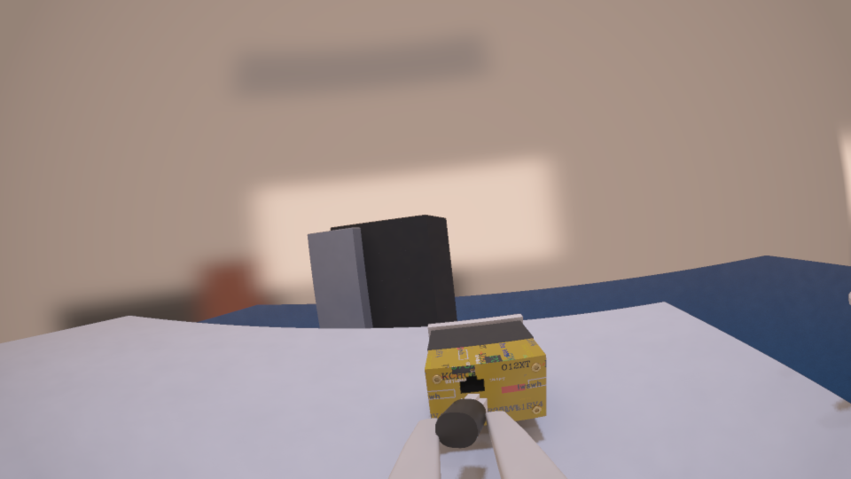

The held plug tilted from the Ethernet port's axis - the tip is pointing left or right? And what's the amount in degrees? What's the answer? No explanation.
right, 12°
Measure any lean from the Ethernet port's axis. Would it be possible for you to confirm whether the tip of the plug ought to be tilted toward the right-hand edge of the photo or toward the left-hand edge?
It ought to be tilted toward the left-hand edge.
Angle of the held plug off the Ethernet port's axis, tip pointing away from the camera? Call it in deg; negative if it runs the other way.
15
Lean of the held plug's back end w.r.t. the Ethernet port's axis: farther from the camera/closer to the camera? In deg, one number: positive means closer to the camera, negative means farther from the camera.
15
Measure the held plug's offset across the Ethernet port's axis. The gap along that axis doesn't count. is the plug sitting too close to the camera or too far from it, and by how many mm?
too far from the camera, 2 mm
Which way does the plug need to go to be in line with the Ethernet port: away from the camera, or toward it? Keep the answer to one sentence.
It needs to go toward the camera.
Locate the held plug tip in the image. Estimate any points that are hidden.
[474, 405]
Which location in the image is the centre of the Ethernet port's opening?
[472, 386]
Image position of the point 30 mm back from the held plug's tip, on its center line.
[459, 426]
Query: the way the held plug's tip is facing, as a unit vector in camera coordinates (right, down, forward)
[0.31, 0.20, 0.93]
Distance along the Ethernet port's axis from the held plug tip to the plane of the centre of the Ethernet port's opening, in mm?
15 mm
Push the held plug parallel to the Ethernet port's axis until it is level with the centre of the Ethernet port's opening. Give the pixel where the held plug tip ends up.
[472, 390]
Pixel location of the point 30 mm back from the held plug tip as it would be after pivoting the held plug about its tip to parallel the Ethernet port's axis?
[479, 442]
